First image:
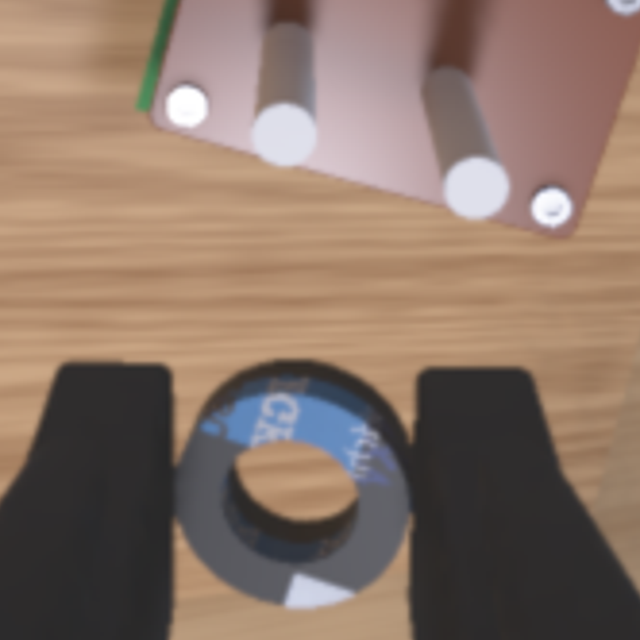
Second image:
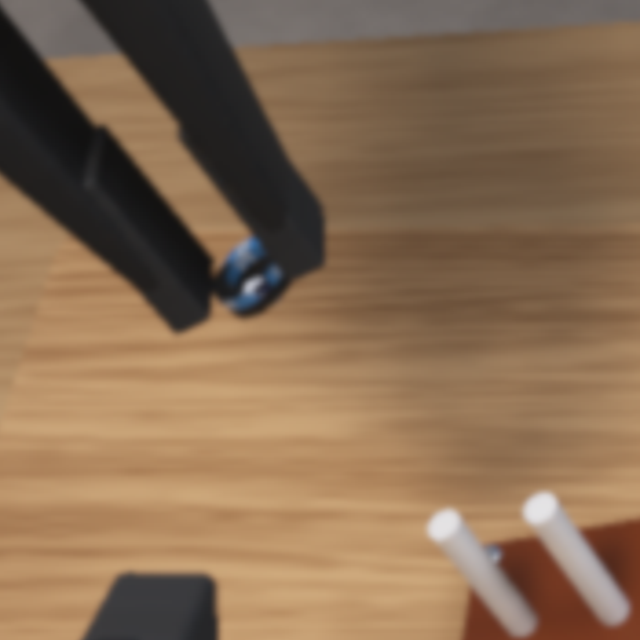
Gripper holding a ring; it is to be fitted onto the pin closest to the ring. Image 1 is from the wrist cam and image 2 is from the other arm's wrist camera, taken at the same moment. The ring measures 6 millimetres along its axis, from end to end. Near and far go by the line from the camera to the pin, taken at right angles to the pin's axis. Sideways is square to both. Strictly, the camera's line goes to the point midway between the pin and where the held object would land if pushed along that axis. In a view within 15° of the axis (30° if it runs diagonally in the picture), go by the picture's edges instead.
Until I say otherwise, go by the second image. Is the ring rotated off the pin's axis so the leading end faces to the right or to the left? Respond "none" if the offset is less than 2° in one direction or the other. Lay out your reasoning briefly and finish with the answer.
Leading end at (265, 285)
10 mm back along its center line: (233, 254)
If it were straight, that would be at (238, 251)
The difference has a component of 6.5 px to the left
At about 5.06 px/mm, that's 6.5 / 5.06 = 1.3 mm
Its tail end leans asin(1.3 / 10) = 7° that way, so its leading end points to the right
Answer: right
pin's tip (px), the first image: (284, 135)
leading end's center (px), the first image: (301, 460)
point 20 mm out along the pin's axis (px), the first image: (282, 187)
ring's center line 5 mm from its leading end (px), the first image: (292, 493)
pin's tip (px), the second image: (443, 524)
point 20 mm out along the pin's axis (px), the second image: (404, 475)
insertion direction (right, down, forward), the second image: [0.45, 0.65, 0.61]
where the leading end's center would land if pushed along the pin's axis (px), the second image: (452, 521)
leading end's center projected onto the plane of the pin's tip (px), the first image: (302, 135)

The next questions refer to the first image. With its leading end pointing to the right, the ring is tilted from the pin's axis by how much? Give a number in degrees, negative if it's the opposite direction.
8
